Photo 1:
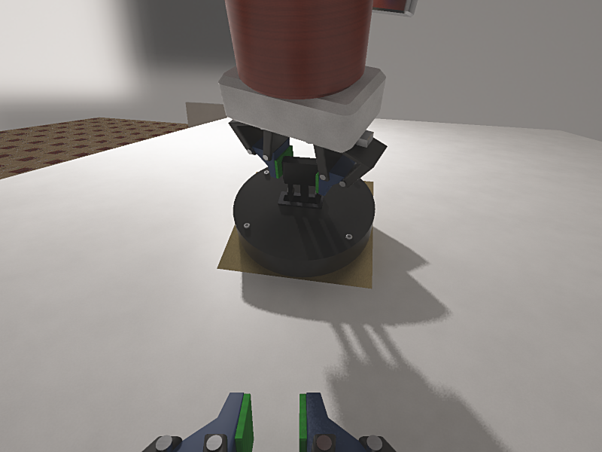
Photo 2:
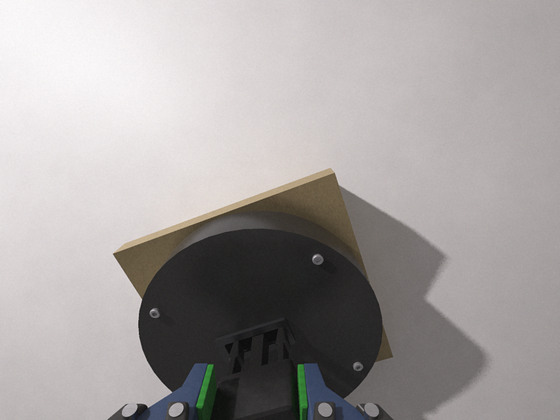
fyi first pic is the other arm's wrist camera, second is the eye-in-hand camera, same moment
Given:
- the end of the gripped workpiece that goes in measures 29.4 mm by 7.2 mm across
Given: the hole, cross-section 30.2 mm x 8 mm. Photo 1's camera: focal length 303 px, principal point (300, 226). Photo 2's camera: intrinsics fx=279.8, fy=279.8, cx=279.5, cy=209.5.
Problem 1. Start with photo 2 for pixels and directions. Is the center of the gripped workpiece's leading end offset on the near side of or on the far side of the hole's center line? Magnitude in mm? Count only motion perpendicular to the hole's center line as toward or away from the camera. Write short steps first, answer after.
Photo 2: leading end at (260, 340), hole at (255, 342)
Photo 1: leading end at (304, 199), hole at (300, 199)
Let g be the gap along the axis, d the offset away from photo 2's camera, and s the offset to the right in photo 2
s ≈ 2.7 mm
In photo 2 it looks -1.3 mm out along the axis: 0.71 g + 0.71 d - 0.01 s = -1.3
In photo 1 it looks 0.0 mm out along the axis: 0.72 g - 0.55 d - 0.42 s = 0.0
Solving: g = 0.1 mm, d = -1.9 mm
So: near side, 1.9 mm

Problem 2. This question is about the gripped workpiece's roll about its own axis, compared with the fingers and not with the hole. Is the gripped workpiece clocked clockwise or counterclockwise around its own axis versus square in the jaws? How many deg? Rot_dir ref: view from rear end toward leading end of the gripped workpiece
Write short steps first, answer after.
Across its leading end, its midline runs from (236, 347) to (286, 332)
Square in the fingers, that would run from (233, 340) to (287, 340)
So it's rolled about 21° counterclockwise
So: counterclockwise, 21 degrees
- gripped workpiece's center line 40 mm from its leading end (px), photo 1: (303, 161)
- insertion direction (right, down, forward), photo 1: [0.03, 0.65, 0.76]
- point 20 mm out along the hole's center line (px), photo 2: (251, 378)
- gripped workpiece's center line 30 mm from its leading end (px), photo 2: (255, 399)
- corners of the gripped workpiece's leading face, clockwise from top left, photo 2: (233, 342), (283, 326), (288, 337), (239, 352)
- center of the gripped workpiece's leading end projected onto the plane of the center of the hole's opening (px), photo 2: (260, 339)
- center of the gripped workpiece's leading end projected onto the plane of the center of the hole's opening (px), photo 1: (304, 199)
